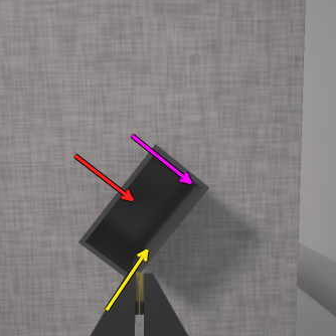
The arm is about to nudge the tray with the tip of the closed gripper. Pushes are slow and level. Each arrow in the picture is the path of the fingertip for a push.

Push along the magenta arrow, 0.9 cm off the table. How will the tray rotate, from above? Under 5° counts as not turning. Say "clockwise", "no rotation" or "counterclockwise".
clockwise
